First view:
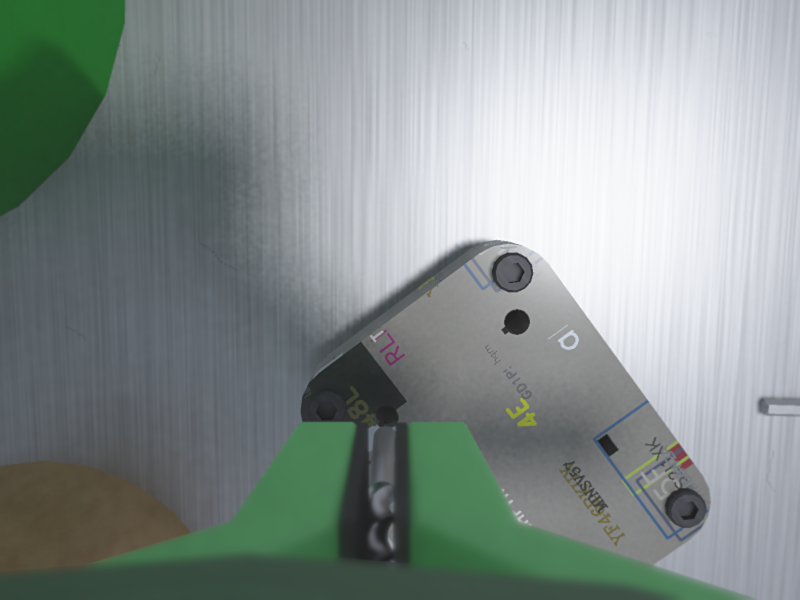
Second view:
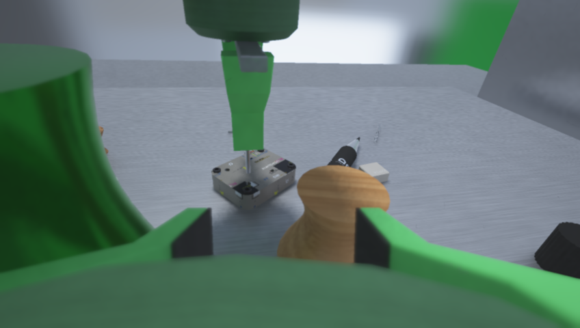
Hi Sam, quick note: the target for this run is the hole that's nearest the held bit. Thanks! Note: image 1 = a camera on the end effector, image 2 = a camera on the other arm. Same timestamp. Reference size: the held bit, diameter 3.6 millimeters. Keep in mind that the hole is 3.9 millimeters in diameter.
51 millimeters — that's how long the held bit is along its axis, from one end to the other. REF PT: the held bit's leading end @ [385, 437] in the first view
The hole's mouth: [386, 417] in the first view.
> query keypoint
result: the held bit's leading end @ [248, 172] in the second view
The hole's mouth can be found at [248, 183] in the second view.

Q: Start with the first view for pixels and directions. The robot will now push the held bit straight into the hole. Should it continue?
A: Yes. It's lined up and straight, so guide it straight in.
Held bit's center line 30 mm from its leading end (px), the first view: [381, 520]
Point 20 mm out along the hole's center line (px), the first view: [384, 458]
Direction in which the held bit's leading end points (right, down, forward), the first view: [0.00, -0.13, 0.99]
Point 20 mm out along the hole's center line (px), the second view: [247, 161]
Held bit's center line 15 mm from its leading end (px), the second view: [247, 155]
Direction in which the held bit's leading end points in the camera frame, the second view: [-0.05, 0.84, 0.53]
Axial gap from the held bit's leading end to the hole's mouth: 1.01 cm
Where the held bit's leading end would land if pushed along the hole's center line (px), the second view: [248, 183]
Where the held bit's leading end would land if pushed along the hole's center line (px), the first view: [386, 417]
